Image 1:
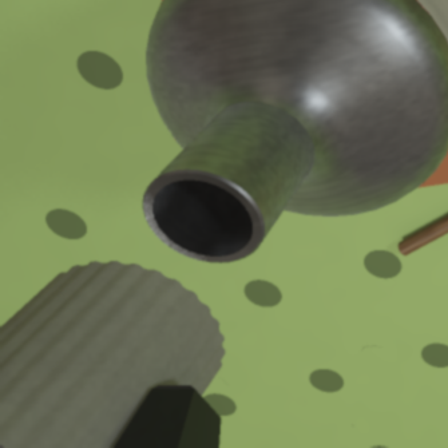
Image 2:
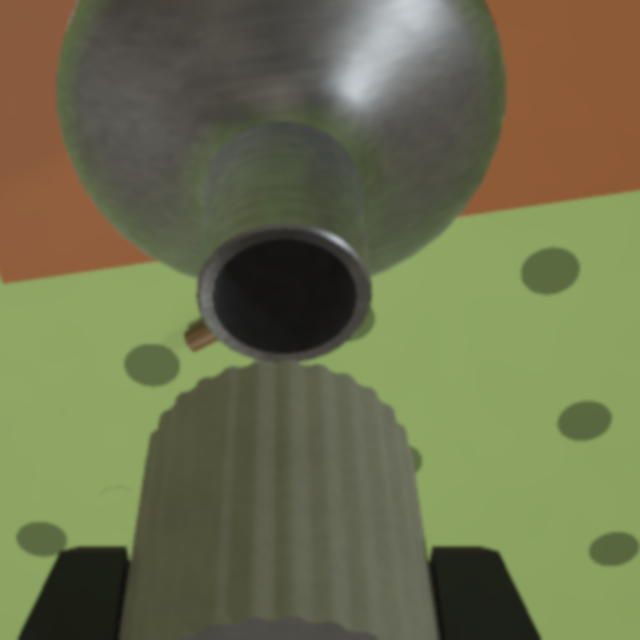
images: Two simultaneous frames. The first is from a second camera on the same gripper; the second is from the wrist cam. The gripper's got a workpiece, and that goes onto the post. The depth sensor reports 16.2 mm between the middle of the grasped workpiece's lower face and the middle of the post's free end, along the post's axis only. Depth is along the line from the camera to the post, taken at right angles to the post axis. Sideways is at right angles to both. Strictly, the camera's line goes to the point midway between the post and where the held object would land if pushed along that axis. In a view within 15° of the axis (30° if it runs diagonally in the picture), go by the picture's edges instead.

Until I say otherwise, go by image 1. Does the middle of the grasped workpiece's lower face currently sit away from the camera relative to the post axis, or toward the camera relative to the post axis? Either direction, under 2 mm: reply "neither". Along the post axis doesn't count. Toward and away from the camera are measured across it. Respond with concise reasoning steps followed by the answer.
Image 1: leading end at [133, 332], post at [203, 219]
Image 2: leading end at [279, 467], post at [284, 298]
Let g be the gap along the axis, d the offset away from image 1's camera, and s the offset to the right in image 1
s ≈ 1.9 mm
In image 1 it looks 13.9 mm out along the axis: 0.73 g + 0.68 d - 0.01 s = 13.9
In image 2 it looks -0.6 mm across the axis (right is positive): -0.68 d + 0.73 s = -0.6
Solving: g = 16.3 mm, d = 2.9 mm
=> Away
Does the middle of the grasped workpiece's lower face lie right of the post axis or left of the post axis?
Right
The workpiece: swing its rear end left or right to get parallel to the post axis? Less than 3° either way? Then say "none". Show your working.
Leading end at [133, 332]
10 mm back along its center line: [73, 402]
If it were straight, that would be at [76, 406]
The difference has a component of 4.7 px left
At about 10.55 px/mm, that's 4.7 / 10.55 = 0.4 mm
Its rear end leans asin(0.4 / 10) = 2° that way, so its leading end points right
=> none
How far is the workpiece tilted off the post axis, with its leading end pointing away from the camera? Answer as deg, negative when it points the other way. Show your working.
If it were straight, the workpiece would be seen about 55° from end-on
It's seen about 52° from end-on
Its rear end leans 55 - 52 = 3° toward the camera, so its leading end points away from the camera
=> 3
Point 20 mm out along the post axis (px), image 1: [107, 336]
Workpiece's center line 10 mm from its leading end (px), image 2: [279, 571]
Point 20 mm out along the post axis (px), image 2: [287, 473]
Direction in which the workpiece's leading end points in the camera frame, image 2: [0.00, -0.42, 0.91]
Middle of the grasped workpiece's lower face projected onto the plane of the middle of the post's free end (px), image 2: [278, 328]
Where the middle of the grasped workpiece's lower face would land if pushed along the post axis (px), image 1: [206, 239]
